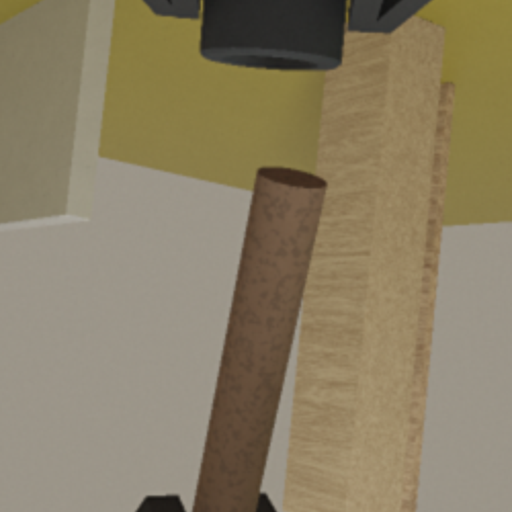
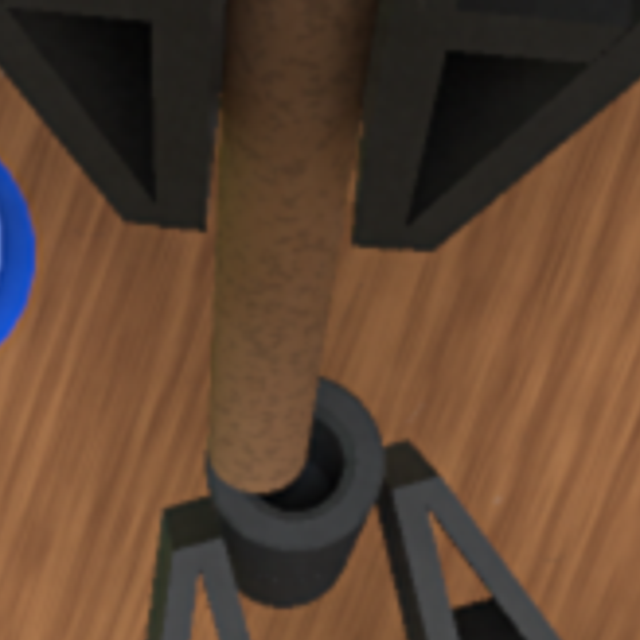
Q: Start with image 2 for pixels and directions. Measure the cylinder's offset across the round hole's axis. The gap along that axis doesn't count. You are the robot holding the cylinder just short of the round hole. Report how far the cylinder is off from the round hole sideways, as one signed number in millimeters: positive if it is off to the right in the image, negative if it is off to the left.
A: -3 mm
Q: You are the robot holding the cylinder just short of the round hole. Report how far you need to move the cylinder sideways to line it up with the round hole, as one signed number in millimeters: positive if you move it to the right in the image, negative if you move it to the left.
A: +3 mm
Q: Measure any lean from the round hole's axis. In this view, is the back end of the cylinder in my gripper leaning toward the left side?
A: No
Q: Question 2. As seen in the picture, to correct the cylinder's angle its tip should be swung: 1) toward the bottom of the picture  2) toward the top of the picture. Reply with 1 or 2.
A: 2
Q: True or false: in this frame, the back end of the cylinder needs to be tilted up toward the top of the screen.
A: False
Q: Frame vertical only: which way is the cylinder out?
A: Toward the bottom
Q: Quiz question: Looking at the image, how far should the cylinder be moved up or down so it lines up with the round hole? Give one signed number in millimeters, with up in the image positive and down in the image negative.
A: +1 mm
